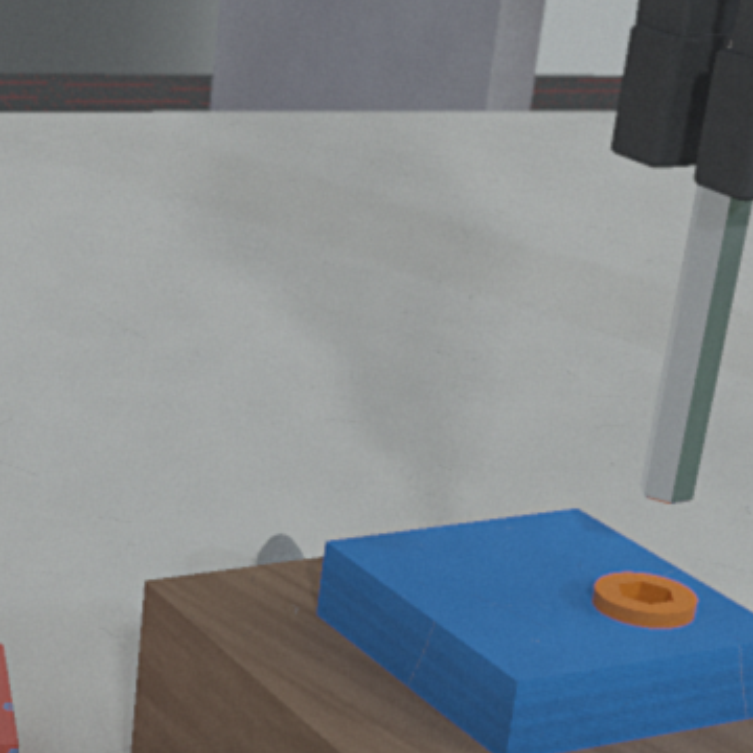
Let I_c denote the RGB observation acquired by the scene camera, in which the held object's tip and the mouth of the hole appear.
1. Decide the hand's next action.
It's lined up and straight, so guide it straight in.
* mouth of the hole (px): [645, 592]
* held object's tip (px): [665, 495]
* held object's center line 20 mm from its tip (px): [695, 345]
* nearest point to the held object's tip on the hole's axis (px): [664, 495]
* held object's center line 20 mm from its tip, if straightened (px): [694, 345]
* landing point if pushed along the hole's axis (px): [647, 592]
